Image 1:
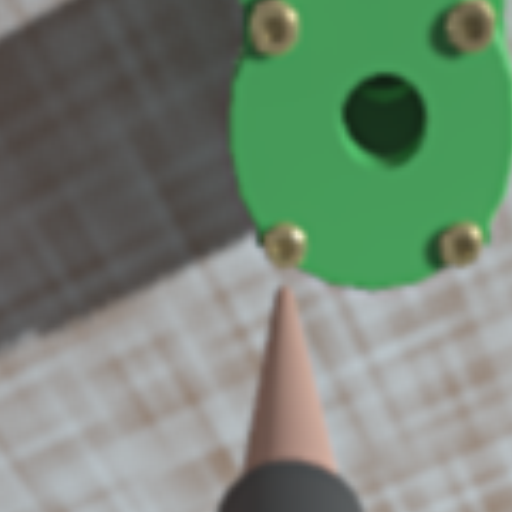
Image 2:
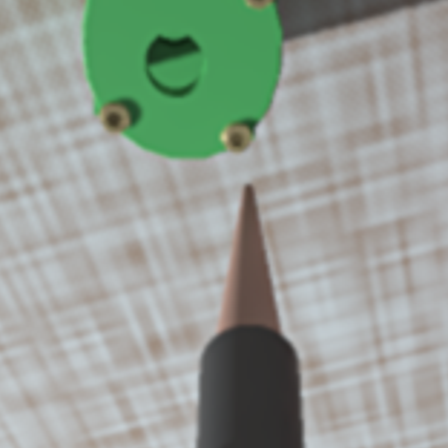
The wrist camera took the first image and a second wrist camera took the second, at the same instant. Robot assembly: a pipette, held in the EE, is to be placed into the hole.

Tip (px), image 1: (283, 294)
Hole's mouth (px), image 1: (383, 122)
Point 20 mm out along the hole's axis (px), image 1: (383, 200)
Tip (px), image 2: (248, 189)
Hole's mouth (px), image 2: (175, 65)
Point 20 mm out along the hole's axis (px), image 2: (177, 121)
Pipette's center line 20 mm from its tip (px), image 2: (249, 273)
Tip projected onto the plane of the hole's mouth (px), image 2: (232, 70)
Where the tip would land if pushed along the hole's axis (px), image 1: (300, 130)
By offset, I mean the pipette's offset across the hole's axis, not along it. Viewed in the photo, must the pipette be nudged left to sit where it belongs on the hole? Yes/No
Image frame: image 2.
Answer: Yes
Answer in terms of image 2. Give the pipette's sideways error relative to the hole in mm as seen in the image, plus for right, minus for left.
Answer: +8.7 mm
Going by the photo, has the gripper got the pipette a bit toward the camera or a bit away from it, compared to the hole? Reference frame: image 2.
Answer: A bit away from the camera, 1.4 mm.
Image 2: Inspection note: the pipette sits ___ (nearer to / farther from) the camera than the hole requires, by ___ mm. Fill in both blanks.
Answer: Farther from, 1.4 mm
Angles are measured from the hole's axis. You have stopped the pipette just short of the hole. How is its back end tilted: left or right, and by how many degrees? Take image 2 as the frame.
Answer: Left, 3.6°
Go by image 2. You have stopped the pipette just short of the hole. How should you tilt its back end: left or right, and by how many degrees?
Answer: Right, 3.6°
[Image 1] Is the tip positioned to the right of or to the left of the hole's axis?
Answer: Left
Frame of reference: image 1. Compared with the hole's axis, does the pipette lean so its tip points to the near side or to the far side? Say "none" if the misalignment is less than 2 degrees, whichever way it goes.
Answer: none
